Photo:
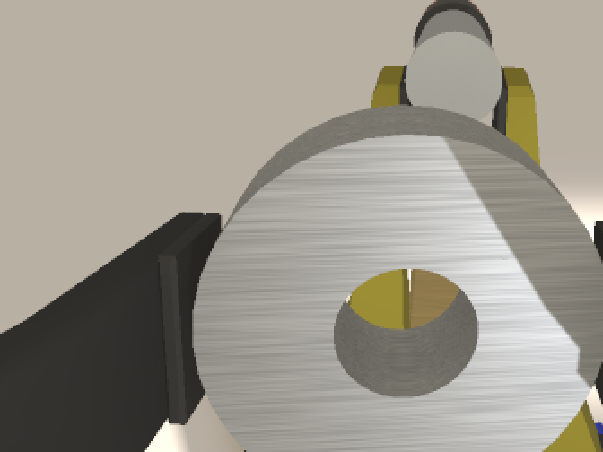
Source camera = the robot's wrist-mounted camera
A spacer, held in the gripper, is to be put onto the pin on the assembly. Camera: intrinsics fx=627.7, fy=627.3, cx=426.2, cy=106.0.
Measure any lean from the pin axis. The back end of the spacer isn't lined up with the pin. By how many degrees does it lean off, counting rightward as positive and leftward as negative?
+7°

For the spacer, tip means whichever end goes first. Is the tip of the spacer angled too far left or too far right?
Too far left

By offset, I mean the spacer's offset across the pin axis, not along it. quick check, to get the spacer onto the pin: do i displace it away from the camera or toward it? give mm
toward the camera, 24.4 mm

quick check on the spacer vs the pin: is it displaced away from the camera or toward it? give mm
away from the camera, 24.4 mm

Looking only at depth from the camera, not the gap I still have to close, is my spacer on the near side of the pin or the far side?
It's on the far side.

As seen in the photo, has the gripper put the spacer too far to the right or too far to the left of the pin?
It has put it too far to the left.
